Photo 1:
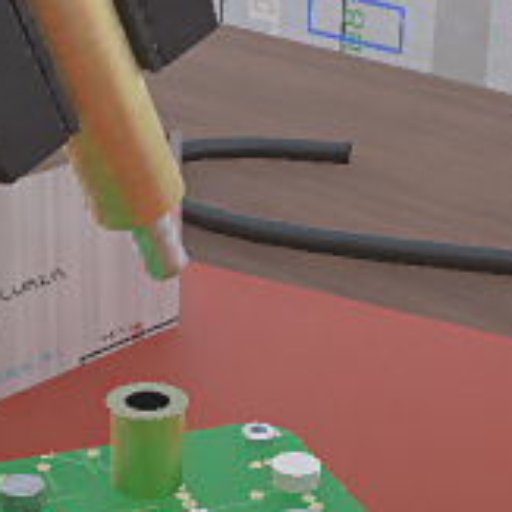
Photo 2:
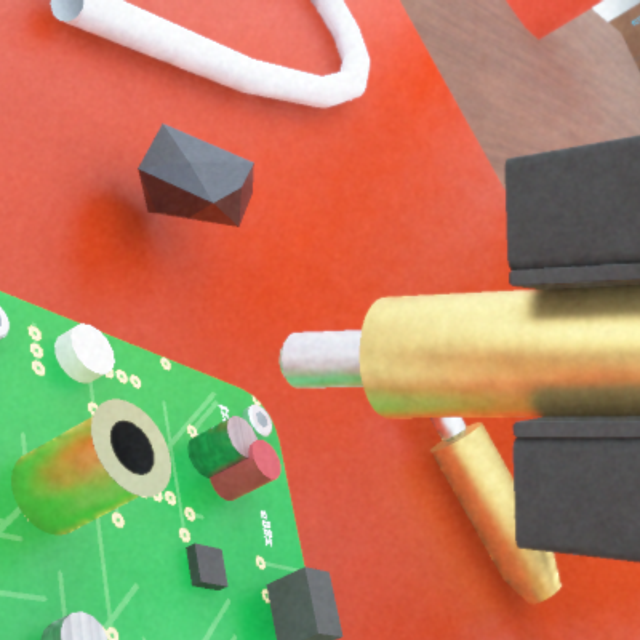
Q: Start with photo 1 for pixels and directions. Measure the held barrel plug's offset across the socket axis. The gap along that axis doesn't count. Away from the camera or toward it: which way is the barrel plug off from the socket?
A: toward

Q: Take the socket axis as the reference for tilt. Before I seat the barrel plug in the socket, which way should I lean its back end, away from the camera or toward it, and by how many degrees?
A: Away from the camera, by 14 degrees.

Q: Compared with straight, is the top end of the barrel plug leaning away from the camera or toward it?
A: Toward

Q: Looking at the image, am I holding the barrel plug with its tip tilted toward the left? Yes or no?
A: No

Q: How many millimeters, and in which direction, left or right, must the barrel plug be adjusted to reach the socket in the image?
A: 2.7 mm, left

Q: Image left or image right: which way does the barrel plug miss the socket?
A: Image right

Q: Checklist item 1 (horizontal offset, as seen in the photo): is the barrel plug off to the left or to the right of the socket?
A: Right
